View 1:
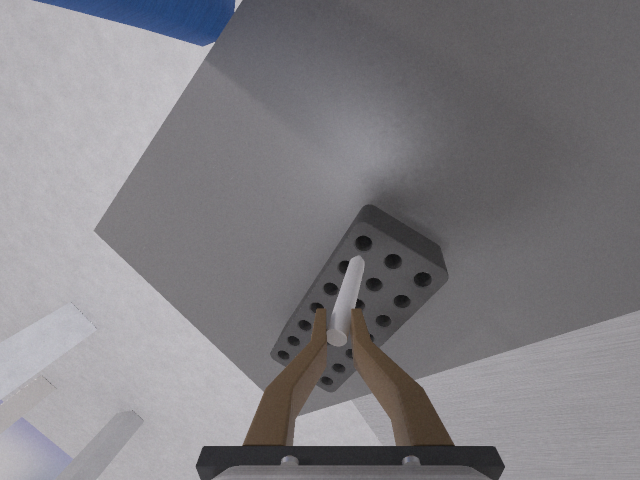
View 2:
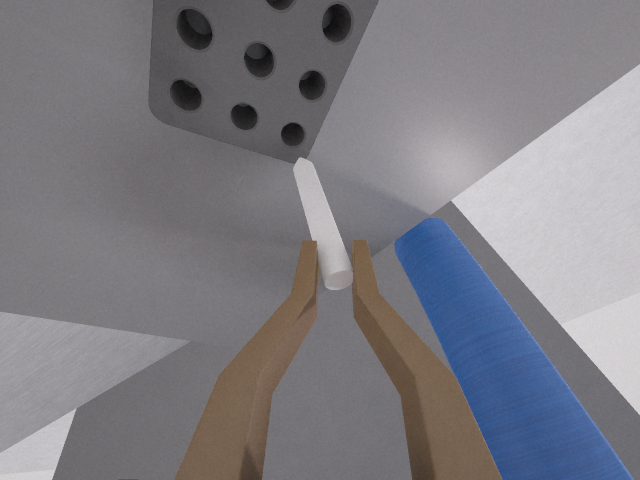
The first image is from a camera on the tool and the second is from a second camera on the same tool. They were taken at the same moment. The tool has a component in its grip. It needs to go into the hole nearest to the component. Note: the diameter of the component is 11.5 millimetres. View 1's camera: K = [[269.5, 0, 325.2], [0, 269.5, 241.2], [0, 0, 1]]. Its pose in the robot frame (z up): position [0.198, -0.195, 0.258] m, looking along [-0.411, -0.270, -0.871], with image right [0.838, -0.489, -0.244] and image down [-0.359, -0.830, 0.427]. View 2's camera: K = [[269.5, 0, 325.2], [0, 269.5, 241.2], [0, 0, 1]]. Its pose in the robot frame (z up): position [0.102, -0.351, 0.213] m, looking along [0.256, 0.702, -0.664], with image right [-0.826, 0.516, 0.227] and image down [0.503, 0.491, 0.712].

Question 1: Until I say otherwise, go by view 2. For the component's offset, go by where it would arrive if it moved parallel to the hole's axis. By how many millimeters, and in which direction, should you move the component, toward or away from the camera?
1.7 mm toward the camera
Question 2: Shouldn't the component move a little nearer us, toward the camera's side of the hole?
Yes
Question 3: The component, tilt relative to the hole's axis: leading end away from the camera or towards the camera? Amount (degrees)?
0°
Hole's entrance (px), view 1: (363, 244)
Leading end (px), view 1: (359, 256)
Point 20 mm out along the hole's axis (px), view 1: (360, 255)
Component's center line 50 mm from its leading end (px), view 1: (347, 295)
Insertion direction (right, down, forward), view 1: [0.24, -0.43, 0.87]
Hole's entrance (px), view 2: (293, 135)
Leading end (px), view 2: (300, 159)
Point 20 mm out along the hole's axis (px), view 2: (298, 151)
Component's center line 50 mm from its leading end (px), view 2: (319, 217)
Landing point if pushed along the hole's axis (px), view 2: (293, 138)
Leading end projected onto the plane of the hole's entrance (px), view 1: (363, 242)
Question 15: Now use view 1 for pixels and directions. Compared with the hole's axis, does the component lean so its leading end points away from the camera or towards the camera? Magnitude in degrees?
0°
